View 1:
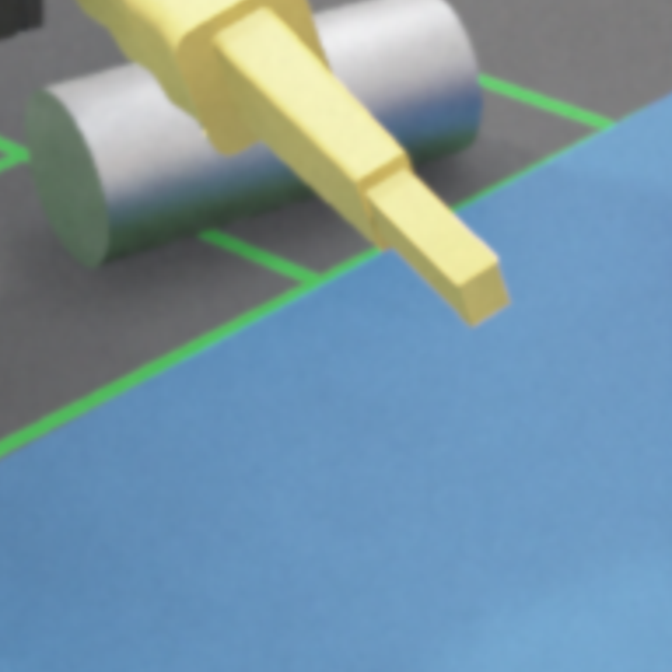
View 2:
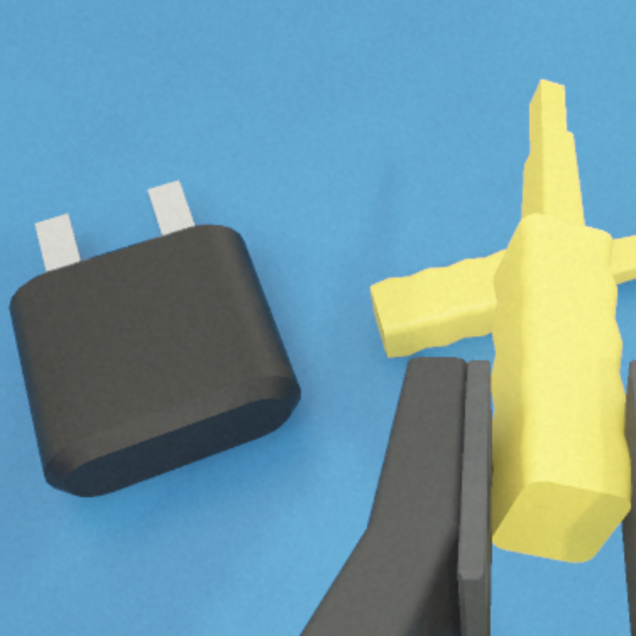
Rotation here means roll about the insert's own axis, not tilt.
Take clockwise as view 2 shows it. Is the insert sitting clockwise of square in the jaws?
Yes
